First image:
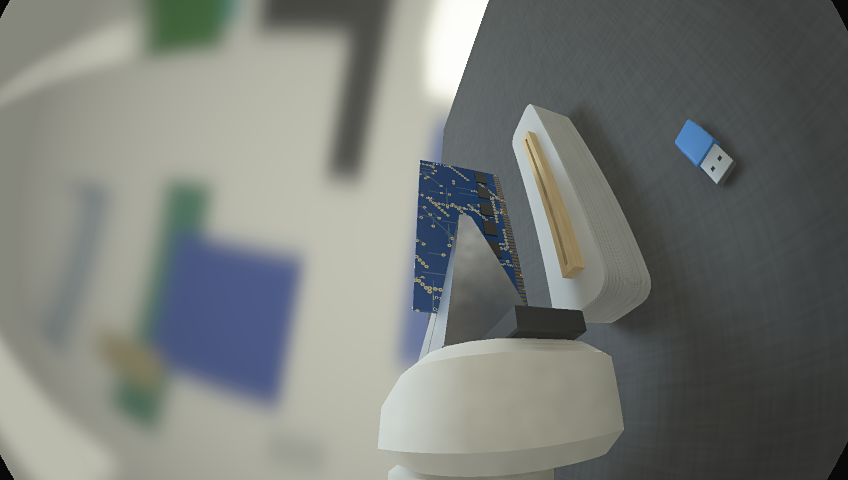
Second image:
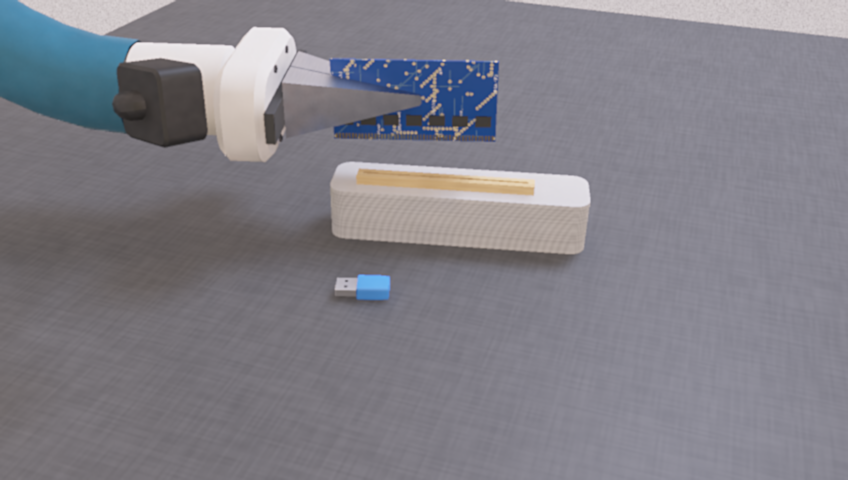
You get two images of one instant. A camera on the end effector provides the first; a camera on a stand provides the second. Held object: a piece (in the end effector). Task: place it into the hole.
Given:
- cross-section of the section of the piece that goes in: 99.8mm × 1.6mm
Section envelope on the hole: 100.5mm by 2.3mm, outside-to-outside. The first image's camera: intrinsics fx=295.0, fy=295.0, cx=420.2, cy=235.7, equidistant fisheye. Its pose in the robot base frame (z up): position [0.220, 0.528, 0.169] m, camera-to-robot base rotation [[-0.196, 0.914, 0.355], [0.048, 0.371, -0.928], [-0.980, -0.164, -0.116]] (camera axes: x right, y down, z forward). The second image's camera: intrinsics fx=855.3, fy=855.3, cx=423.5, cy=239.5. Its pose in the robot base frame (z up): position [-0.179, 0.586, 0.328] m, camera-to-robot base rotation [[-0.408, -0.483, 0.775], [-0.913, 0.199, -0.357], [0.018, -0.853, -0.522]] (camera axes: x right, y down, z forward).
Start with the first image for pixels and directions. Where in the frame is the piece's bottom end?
(512, 233)
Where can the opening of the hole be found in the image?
(543, 188)
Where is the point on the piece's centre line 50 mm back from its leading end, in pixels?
(419, 218)
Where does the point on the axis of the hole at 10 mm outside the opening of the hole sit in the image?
(528, 184)
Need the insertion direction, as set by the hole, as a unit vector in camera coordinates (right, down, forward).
[0.98, 0.16, 0.12]
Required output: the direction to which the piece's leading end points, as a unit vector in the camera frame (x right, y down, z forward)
[0.98, 0.15, 0.13]
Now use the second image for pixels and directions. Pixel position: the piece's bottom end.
(414, 139)
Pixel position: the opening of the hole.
(445, 177)
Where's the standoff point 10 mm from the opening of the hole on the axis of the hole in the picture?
(446, 162)
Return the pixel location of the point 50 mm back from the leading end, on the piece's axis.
(413, 62)
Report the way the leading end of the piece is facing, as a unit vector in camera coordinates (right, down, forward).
[0.00, 0.85, 0.52]
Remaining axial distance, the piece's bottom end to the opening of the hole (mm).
15 mm
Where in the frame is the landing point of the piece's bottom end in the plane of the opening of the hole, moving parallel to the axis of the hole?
(414, 162)
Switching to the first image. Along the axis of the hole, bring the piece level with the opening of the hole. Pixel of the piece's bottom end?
(536, 238)
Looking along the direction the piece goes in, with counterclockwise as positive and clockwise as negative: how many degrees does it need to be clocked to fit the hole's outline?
-3°
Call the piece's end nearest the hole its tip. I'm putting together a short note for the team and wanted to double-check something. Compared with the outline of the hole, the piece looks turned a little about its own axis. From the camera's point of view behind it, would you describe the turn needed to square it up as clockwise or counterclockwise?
Clockwise
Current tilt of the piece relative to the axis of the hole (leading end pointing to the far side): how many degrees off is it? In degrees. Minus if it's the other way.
1
